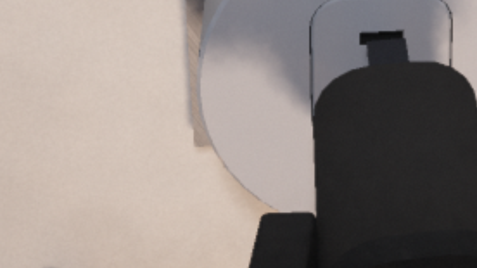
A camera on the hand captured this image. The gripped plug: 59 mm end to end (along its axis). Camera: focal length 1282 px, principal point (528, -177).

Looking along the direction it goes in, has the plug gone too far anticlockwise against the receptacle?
Yes
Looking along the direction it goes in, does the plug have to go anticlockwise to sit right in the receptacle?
No
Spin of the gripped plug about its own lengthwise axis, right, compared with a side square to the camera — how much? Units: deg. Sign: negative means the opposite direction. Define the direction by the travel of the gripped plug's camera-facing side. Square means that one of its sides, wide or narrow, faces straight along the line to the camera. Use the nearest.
4
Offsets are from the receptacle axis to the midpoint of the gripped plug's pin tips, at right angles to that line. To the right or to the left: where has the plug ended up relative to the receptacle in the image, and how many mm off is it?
To the right, 1 mm
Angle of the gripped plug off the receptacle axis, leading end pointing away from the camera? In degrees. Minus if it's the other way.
0
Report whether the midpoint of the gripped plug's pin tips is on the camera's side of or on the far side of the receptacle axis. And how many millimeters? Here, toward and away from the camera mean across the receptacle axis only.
0 mm
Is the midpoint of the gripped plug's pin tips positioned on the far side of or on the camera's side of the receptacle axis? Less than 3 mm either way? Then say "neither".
neither
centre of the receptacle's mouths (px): (381, 71)
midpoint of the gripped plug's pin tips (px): (387, 75)
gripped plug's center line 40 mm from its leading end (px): (409, 239)
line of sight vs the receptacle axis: 33°
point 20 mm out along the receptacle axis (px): (390, 144)
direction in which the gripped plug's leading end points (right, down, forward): [-0.17, -0.37, 0.91]
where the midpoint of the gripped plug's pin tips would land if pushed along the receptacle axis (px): (387, 72)
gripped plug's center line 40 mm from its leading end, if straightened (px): (409, 239)
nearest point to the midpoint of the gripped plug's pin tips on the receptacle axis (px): (382, 74)
